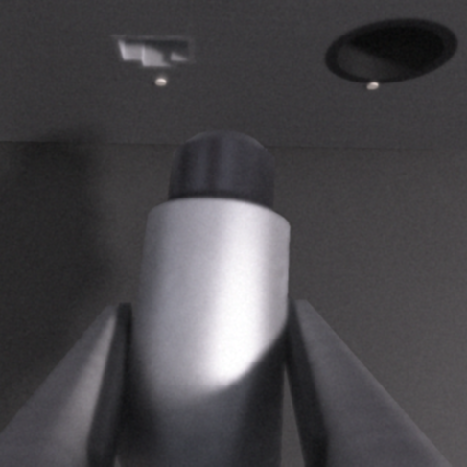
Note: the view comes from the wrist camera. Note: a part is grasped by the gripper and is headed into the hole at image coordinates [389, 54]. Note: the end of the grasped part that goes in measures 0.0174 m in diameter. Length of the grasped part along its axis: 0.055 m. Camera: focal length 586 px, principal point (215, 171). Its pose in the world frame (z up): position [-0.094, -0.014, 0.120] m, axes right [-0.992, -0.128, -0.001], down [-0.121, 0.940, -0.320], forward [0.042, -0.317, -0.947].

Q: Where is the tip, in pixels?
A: (225, 147)
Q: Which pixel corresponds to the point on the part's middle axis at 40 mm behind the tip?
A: (203, 395)
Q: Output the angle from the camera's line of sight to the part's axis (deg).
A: 64.2 degrees
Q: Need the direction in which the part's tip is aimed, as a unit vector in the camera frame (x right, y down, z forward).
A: [0.09, -0.91, 0.40]
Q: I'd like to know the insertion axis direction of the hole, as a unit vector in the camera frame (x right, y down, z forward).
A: [0.02, -0.95, 0.32]
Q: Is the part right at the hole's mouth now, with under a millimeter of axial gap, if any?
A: No
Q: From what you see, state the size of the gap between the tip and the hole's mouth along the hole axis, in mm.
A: 17 mm
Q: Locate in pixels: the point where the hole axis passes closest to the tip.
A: (397, 143)
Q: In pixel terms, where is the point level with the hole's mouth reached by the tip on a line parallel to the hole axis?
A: (226, 60)
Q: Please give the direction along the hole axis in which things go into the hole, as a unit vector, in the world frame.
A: [0.11, -0.99, 0.00]
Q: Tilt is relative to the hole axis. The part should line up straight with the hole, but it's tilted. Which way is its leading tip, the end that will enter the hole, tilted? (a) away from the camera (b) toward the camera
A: a
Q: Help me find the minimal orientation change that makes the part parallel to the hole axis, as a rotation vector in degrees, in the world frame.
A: [-5, -1, 4]
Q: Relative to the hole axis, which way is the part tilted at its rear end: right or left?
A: Left
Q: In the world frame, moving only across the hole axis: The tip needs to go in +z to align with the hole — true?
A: Yes
